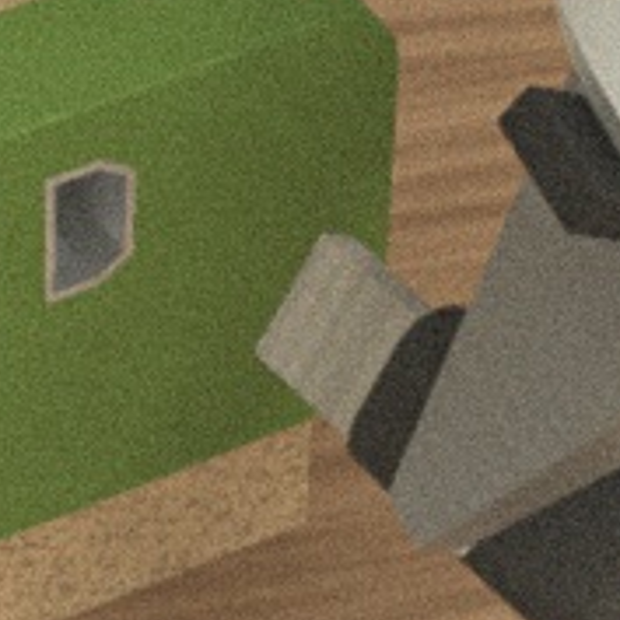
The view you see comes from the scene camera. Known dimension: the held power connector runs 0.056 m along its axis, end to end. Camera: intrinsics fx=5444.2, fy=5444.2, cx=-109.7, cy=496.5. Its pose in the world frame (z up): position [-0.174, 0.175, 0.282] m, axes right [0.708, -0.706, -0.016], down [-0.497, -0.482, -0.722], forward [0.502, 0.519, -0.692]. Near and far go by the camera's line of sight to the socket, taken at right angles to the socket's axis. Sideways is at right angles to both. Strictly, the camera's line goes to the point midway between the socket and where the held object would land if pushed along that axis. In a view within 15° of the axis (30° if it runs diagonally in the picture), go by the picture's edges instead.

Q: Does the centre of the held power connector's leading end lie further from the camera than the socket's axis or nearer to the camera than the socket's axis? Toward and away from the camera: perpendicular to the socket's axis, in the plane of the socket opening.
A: further
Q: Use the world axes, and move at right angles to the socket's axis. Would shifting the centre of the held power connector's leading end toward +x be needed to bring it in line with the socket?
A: no
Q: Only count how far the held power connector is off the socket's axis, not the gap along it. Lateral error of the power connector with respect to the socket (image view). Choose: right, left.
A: Right
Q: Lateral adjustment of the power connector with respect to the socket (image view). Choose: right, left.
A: Left
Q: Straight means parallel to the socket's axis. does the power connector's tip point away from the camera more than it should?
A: no
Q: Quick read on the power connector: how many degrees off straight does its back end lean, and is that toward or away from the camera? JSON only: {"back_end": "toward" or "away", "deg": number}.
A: {"back_end": "away", "deg": 3.2}
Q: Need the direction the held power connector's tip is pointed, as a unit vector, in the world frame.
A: [0.19, 0.98, 0.01]
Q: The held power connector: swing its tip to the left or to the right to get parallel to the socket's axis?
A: right
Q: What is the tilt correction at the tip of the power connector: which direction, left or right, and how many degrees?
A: Right, 4.7°
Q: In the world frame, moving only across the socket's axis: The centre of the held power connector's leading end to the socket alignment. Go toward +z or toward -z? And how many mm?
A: +z, 0.8 mm
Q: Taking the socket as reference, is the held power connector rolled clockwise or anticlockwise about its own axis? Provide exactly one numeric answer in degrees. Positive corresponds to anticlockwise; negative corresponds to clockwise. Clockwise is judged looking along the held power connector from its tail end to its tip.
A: -33.3
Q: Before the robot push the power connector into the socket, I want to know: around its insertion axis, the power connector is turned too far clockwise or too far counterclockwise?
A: Too far clockwise
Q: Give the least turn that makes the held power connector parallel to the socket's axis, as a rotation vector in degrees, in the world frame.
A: [0, 0, -6]
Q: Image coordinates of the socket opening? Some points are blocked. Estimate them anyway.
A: (89, 226)
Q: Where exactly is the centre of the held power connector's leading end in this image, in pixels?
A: (313, 295)
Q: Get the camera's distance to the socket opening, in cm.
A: 61.6 cm
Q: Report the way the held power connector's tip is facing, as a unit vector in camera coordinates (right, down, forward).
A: [-0.56, -0.57, 0.60]
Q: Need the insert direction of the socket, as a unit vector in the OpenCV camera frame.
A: [-0.47, -0.60, 0.64]
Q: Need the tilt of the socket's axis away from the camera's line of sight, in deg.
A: 49.2 degrees
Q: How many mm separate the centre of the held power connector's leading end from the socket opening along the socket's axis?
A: 21.6 mm
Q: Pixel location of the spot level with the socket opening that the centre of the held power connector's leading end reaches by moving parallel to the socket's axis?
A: (215, 185)
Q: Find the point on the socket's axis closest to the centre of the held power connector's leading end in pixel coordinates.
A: (186, 338)
